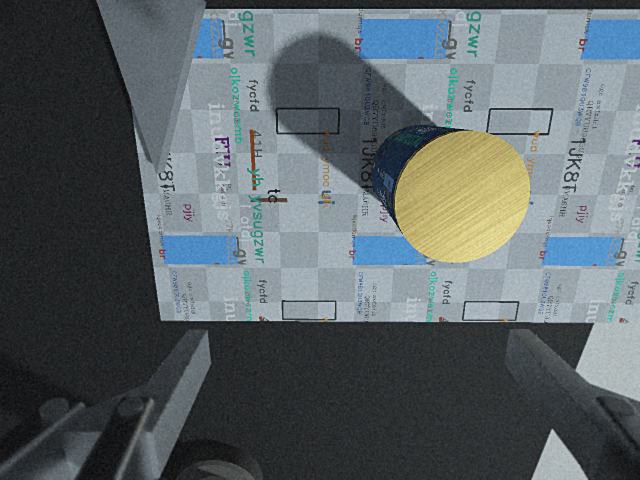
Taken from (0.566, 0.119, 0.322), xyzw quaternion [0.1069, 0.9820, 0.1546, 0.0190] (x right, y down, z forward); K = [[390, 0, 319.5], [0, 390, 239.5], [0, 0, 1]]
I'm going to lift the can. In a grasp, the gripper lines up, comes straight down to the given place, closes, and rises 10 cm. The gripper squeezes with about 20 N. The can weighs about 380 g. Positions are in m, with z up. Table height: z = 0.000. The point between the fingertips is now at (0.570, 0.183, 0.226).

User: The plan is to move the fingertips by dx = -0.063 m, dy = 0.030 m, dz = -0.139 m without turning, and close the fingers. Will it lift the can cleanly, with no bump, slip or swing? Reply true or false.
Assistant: false
